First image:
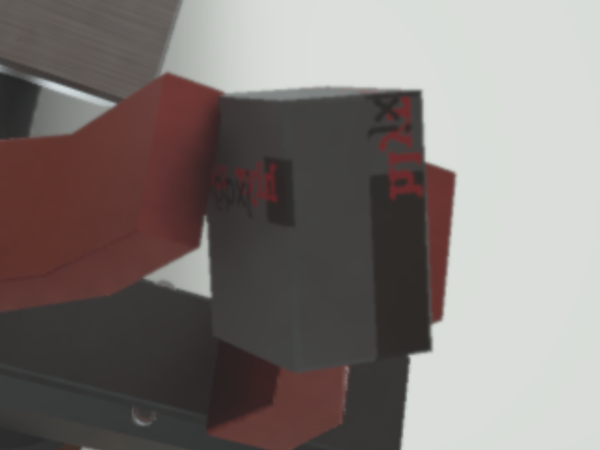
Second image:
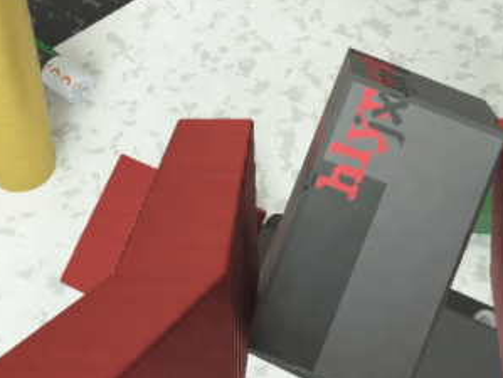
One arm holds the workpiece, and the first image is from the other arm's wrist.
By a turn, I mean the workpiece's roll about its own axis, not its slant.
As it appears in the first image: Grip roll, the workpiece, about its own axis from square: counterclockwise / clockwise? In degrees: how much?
counterclockwise, 22°
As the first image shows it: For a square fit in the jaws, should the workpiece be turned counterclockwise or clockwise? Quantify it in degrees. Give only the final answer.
clockwise, 22°
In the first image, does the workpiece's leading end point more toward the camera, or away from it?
toward
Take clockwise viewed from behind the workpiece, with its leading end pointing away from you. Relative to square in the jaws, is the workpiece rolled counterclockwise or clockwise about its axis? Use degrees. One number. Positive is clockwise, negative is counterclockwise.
22
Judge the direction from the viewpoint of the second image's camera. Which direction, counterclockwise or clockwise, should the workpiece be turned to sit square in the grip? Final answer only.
counterclockwise
